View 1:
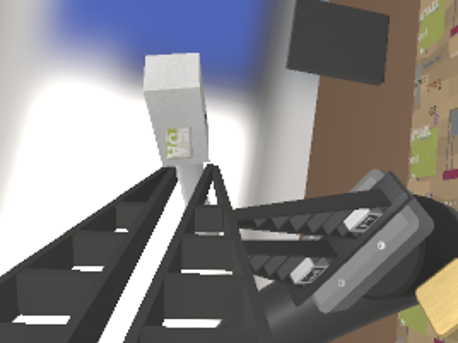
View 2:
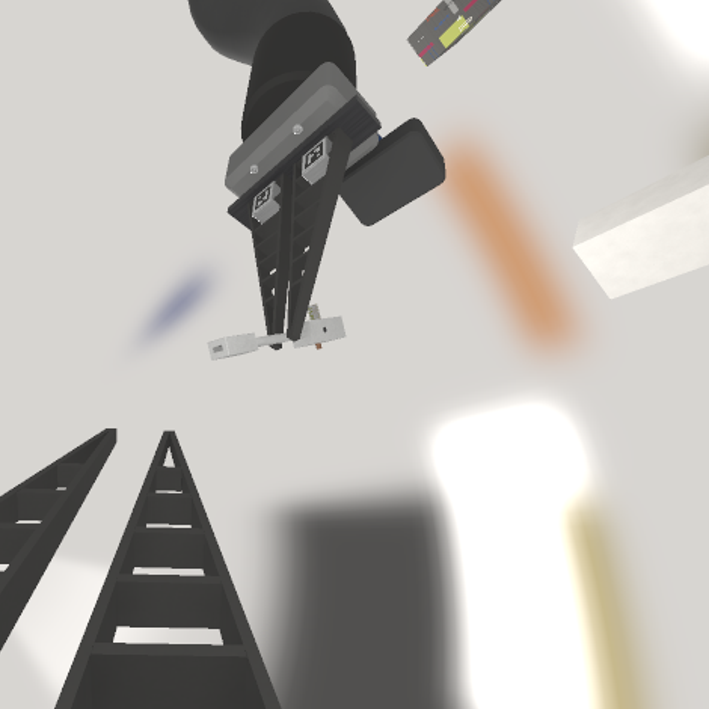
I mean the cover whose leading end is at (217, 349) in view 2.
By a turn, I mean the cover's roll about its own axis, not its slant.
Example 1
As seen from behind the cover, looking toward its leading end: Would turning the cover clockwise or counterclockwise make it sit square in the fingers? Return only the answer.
Clockwise
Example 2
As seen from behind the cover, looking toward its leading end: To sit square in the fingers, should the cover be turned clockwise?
Yes
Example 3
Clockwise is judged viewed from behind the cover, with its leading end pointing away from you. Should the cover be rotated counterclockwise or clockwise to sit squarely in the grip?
Clockwise
